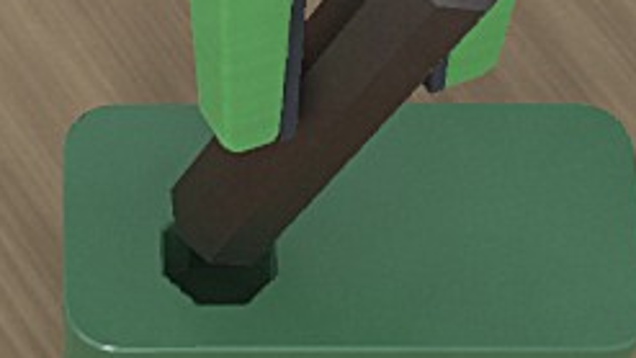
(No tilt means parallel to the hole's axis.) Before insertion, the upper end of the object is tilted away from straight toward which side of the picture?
Right
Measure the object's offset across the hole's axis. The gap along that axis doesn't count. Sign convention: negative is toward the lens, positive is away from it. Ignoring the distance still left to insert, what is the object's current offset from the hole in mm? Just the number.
2.4
